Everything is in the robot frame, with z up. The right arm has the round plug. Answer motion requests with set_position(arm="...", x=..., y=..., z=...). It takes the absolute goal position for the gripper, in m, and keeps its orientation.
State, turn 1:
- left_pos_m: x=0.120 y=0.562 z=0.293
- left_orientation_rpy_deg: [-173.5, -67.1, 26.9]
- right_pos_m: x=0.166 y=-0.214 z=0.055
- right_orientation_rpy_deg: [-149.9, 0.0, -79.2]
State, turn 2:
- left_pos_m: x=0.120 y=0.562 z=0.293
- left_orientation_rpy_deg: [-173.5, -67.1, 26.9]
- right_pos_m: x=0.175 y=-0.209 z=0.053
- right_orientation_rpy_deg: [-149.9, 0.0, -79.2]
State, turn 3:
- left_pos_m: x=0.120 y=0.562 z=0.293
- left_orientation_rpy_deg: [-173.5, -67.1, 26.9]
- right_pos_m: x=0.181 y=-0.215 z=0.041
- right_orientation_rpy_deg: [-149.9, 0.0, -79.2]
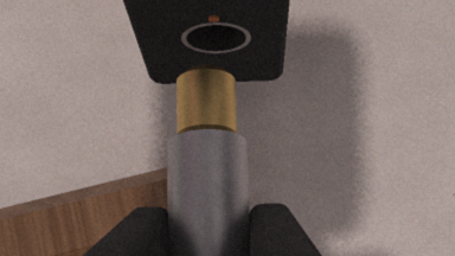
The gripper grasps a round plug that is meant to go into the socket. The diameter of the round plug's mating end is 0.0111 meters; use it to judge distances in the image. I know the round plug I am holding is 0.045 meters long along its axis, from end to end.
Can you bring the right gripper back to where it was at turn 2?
set_position(arm="right", x=0.175, y=-0.209, z=0.053)
